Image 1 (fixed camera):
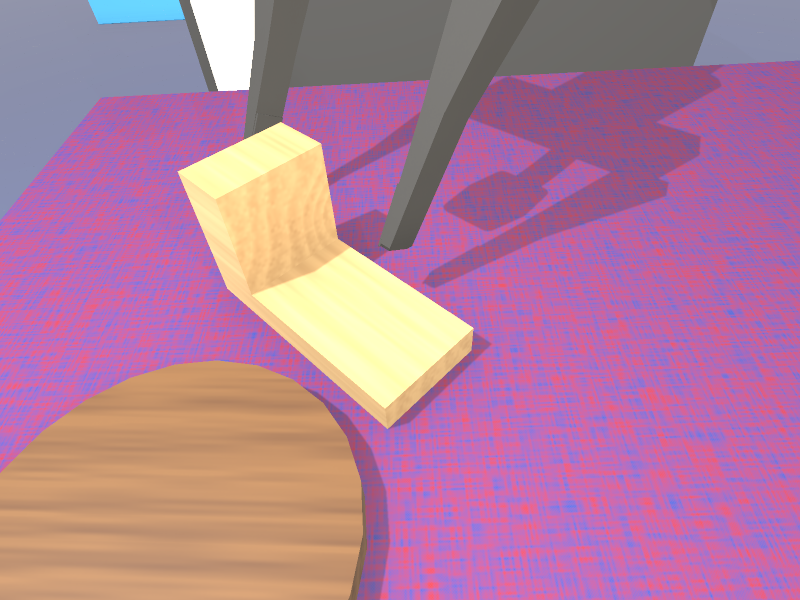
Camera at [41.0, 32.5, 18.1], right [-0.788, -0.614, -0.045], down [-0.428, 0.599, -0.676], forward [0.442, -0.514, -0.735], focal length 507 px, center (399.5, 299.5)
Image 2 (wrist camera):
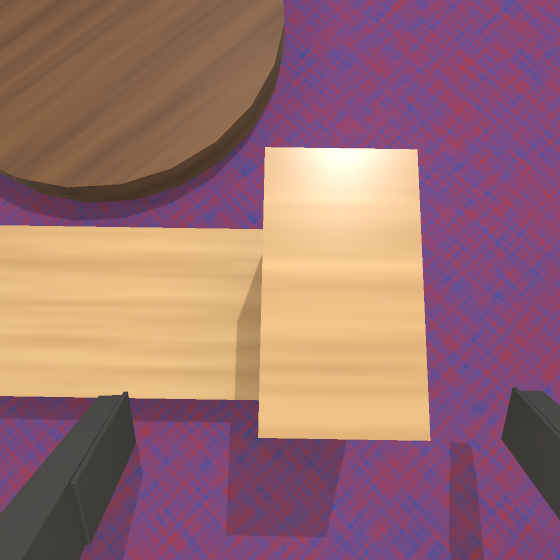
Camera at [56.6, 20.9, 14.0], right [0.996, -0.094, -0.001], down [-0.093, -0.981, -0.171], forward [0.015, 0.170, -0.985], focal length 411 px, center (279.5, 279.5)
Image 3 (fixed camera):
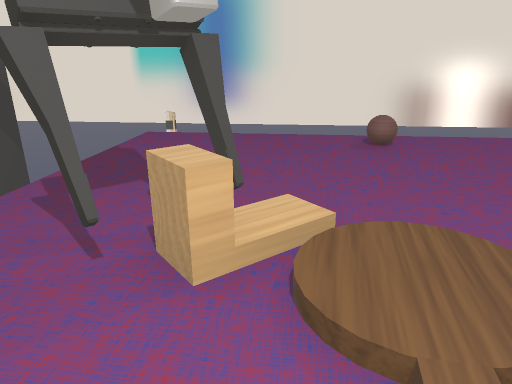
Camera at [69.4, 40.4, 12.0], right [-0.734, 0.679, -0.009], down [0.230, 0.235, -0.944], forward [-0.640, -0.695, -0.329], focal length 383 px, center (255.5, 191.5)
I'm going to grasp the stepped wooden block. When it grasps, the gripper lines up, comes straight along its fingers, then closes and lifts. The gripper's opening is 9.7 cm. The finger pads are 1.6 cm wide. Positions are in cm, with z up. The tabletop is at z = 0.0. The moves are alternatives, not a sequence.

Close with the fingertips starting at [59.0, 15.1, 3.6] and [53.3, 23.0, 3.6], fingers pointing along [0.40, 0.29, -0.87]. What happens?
A finger catches its edge, and pushes it aside.

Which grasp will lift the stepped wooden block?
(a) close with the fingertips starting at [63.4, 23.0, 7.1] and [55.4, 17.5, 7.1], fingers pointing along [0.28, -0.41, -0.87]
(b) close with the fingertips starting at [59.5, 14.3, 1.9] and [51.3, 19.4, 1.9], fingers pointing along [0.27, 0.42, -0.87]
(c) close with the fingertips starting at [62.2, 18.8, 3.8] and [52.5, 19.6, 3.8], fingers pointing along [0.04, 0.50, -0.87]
(c)

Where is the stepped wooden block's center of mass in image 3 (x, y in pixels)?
[224, 217]

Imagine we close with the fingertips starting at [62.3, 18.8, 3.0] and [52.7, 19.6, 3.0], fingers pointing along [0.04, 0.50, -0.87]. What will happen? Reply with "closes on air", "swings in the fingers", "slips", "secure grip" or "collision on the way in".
secure grip

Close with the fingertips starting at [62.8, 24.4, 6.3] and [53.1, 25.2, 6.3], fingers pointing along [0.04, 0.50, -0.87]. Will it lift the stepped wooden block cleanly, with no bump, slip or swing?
Yes.

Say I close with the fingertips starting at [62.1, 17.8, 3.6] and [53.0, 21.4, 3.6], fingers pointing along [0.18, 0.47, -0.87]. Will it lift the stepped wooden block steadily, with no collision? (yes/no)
yes
